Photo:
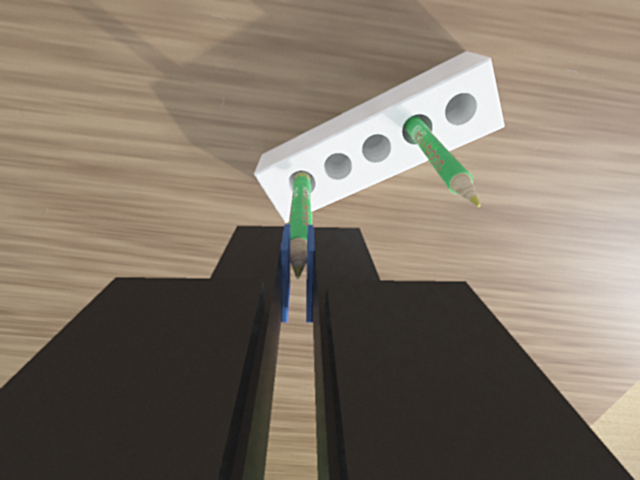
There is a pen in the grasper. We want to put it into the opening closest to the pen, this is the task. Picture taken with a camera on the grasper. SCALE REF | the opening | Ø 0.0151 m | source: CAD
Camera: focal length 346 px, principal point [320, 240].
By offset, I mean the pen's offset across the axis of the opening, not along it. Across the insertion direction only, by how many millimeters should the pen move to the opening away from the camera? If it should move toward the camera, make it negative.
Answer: +4.3 mm
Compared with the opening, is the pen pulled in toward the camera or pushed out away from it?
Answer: Pulled in
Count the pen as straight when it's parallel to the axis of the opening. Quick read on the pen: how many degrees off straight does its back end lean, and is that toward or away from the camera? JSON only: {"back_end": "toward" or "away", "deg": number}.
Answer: {"back_end": "toward", "deg": 11}
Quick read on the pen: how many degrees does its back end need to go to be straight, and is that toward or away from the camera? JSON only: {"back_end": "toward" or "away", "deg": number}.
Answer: {"back_end": "away", "deg": 11}
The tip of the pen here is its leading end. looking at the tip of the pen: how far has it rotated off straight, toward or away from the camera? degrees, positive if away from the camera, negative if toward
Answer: +11°
